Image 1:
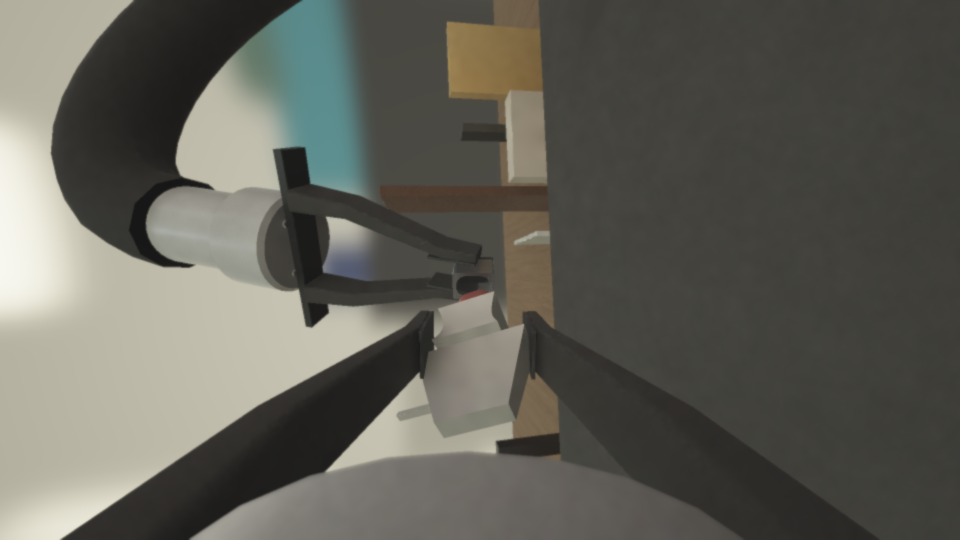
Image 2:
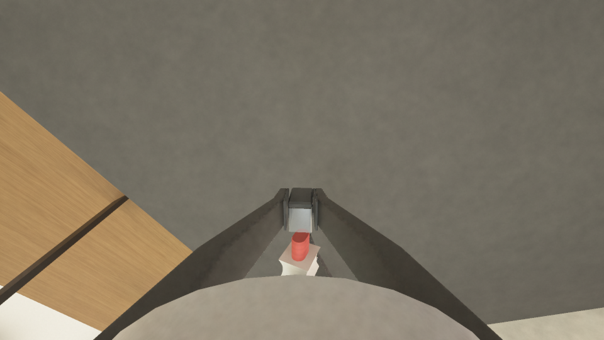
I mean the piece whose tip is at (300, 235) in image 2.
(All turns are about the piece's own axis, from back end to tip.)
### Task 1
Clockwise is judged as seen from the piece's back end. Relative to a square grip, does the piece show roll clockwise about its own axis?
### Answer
No
